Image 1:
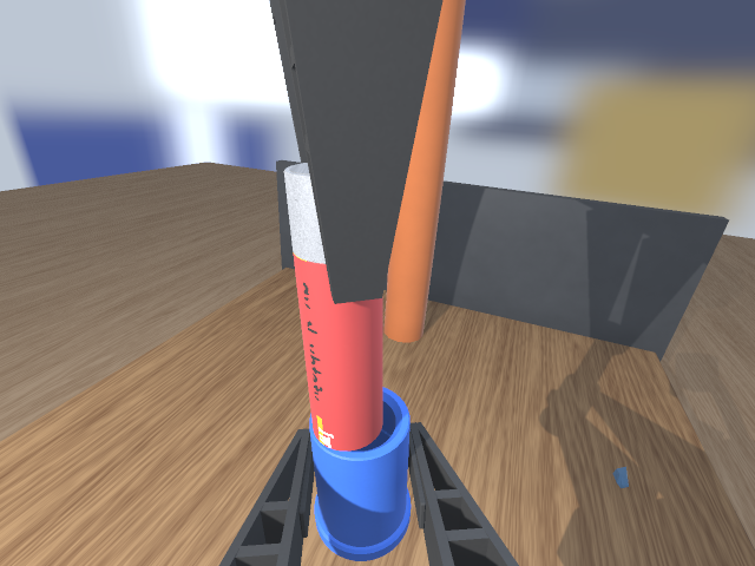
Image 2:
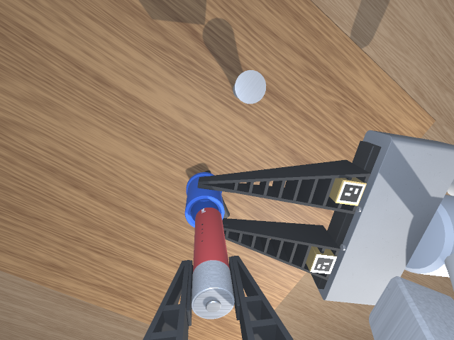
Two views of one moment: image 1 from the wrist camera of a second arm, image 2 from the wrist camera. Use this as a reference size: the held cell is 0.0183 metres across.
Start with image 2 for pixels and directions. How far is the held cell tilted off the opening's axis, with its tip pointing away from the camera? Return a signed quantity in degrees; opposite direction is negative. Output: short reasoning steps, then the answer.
If it were straight, the held cell would be seen about 33° from end-on
It's seen about 33° from end-on
Its tail end leans 33 - 33 = 0°
Final answer: 0
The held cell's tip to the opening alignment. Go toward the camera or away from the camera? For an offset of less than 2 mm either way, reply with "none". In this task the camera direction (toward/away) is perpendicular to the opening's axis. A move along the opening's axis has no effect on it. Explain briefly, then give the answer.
Image 2: tip at (208, 218), opening at (204, 213)
Image 1: tip at (348, 422), opening at (359, 416)
Let g be the gap along the axis, d the offset away from image 2's camera, and s the offset to the right in image 2
s ≈ 2.4 mm
In image 2 it looks 3.6 mm out along the axis: 0.53 g + 0.85 d - 0.01 s = 3.6
In image 1 it looks -1.4 mm out along the axis: 0.69 g - 0.12 d - 0.71 s = -1.4
Solving: g = 1.1 mm, d = 3.6 mm
Final answer: Toward
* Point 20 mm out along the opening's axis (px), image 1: (357, 356)
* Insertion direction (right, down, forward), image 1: [0.00, 0.90, 0.44]
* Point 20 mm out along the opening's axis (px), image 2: (205, 231)
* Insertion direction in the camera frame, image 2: [-0.11, -0.35, 0.93]
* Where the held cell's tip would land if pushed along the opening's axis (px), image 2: (208, 217)
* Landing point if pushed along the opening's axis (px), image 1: (348, 425)
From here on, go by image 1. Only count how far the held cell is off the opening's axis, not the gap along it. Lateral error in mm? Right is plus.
-3.2 mm
